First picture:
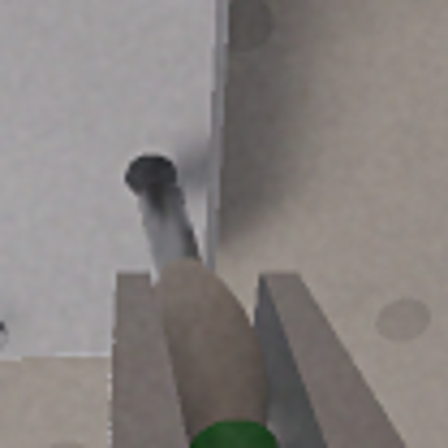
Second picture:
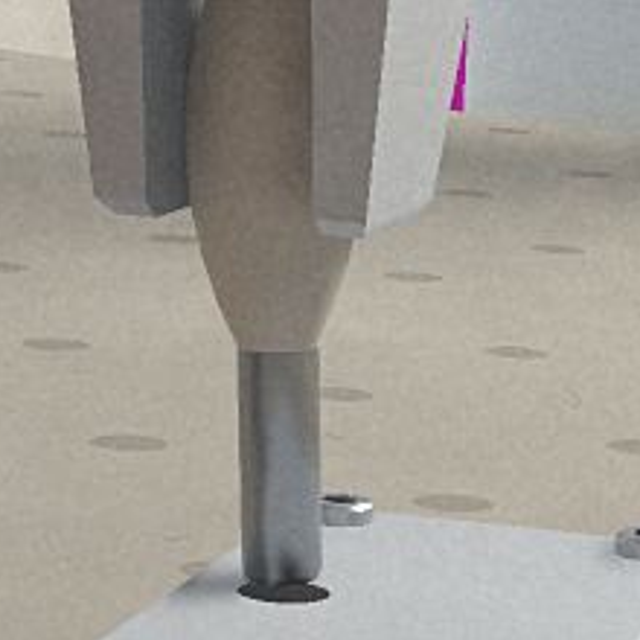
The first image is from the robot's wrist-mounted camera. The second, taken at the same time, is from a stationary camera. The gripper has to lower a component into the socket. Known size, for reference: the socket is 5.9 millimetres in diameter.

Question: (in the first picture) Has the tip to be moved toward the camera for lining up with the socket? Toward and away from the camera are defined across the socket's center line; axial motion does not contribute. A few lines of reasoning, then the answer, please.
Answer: The first picture: tip at [159, 198], socket at [151, 176]
The second picture: tip at [282, 576], socket at [283, 592]
Let g be the gap along the axis, d the offset away from the first picture's camera, and s the offset to the right in the first picture
s ≈ 0.5 mm
In the first picture it looks 2.6 mm out along the axis: 0.57 g + 0.82 d = 2.6
In the second picture it looks 1.0 mm out along the axis: 0.97 g + 0.24 d + 0.03 s = 1.0
Solving: g = 0.3 mm, d = 3.0 mm
Answer: Yes
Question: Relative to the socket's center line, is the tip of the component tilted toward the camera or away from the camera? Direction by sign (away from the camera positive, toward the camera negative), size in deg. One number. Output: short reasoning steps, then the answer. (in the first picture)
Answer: If it were straight, the component would be seen about 35° from end-on
It's seen about 34° from end-on
Its tail end leans 35 - 34 = 1° toward the camera, so its tip points away from the camera
Answer: 1
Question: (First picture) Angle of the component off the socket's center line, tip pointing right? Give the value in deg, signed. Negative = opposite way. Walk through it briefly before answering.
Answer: Tip at [159, 198]
30 mm back along its center line: [209, 374]
If it were straight, that would be at [192, 382]
The difference has a component of 18.1 px right
At about 10.61 px/mm, that's 18.1 / 10.61 = 1.7 mm
Its tail end leans asin(1.7 / 30) = 3° that way, so its tip points left
Answer: -3
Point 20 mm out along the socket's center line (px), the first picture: [171, 289]
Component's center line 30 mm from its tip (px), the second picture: [273, 110]
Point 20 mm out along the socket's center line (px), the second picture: [296, 281]
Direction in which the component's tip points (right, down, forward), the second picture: [-0.02, 0.96, 0.27]
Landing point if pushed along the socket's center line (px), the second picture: [282, 581]
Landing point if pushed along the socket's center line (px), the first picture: [159, 196]
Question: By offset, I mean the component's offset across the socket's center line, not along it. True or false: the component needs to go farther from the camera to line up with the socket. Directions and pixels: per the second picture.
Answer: False
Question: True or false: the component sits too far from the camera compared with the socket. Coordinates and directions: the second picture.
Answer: True
